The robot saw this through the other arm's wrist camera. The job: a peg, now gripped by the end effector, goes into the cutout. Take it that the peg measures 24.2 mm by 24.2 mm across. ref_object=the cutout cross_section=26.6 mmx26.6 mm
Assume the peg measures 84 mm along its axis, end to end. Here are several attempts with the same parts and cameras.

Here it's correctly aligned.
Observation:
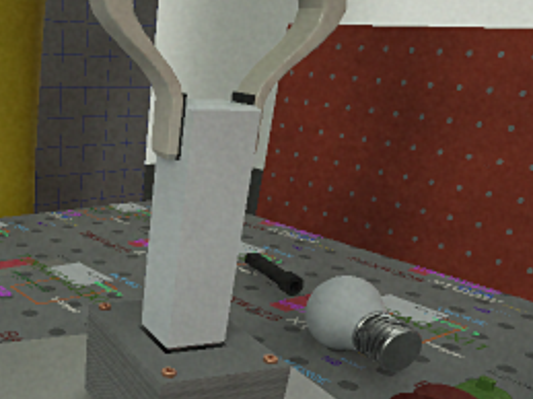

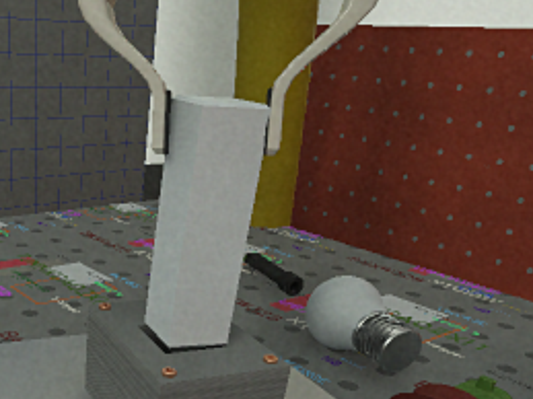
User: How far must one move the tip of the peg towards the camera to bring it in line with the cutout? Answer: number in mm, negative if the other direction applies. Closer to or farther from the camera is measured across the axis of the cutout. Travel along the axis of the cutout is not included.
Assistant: -2.4
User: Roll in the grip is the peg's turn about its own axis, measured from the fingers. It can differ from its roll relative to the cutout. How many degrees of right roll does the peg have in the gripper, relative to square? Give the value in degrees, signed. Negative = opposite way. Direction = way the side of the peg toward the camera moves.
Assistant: +28.1
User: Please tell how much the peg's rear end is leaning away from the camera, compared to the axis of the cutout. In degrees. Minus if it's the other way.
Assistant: +1.0
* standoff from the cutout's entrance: 1.6 mm

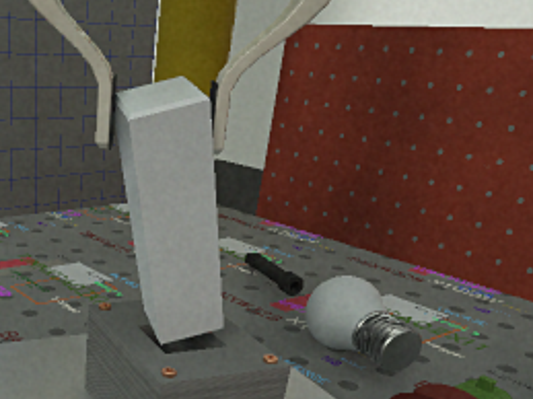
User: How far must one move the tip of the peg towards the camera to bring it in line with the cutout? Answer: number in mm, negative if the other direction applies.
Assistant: -3.4
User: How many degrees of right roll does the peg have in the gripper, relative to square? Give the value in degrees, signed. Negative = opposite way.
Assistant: +15.4
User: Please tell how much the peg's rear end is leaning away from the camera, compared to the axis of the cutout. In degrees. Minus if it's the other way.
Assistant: -14.3
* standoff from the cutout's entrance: 7.8 mm

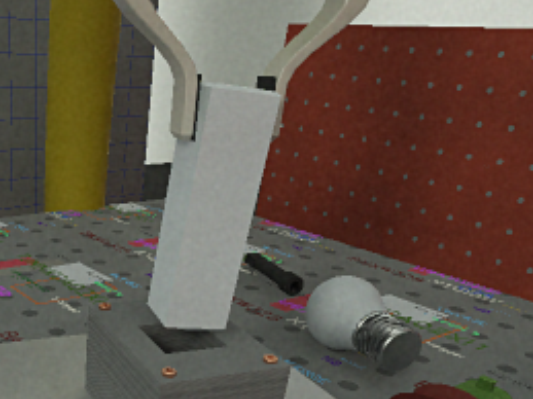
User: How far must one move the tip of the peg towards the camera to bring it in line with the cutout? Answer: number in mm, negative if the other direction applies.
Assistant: +3.3
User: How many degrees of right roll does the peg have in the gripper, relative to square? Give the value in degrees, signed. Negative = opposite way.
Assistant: 0.0
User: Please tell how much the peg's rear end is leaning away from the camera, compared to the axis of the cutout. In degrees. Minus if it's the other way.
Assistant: +2.4
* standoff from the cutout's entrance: 5.9 mm

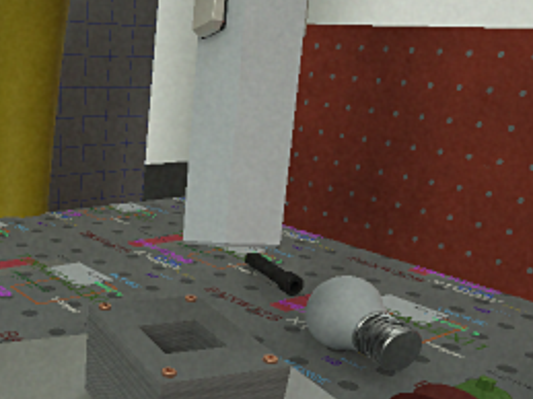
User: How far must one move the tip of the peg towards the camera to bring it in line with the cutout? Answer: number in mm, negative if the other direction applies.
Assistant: -3.4
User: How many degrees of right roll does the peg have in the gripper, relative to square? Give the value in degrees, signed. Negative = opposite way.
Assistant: +6.3
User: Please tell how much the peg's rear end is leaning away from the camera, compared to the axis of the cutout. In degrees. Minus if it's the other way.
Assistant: +14.1
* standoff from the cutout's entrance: 38.6 mm

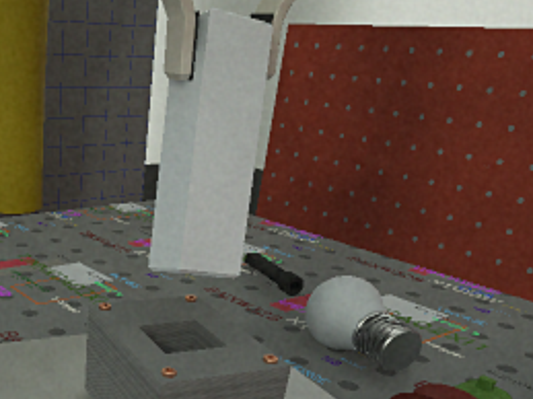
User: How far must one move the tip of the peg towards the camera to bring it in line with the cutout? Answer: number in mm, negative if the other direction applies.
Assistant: -6.7
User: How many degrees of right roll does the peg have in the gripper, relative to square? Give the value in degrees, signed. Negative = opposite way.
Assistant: +1.7
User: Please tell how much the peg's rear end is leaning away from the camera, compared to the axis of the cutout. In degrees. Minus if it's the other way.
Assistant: +19.1
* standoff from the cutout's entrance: 27.5 mm

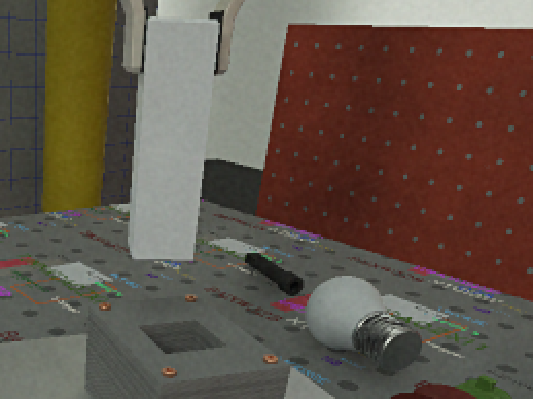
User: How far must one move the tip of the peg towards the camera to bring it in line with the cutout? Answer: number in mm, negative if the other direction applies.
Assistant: +26.0
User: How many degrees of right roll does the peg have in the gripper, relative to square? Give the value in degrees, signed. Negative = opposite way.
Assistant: -8.6
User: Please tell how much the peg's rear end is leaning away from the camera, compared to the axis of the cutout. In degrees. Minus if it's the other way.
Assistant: +1.0
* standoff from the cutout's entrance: 24.4 mm

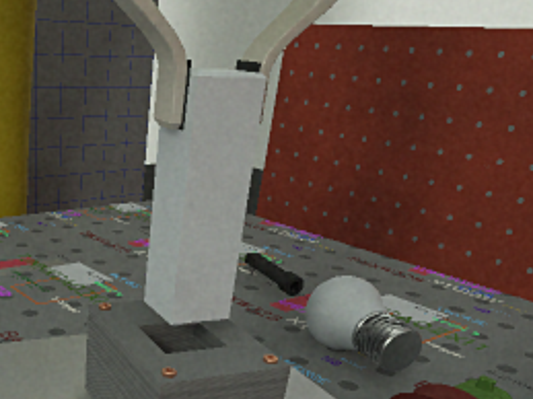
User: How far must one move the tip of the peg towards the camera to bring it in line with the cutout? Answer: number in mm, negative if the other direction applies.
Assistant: +0.2
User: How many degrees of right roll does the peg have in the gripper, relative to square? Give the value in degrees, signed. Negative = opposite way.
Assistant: -0.9
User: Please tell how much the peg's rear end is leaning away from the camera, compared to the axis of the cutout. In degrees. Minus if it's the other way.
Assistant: -0.1
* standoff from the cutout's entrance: 10.0 mm
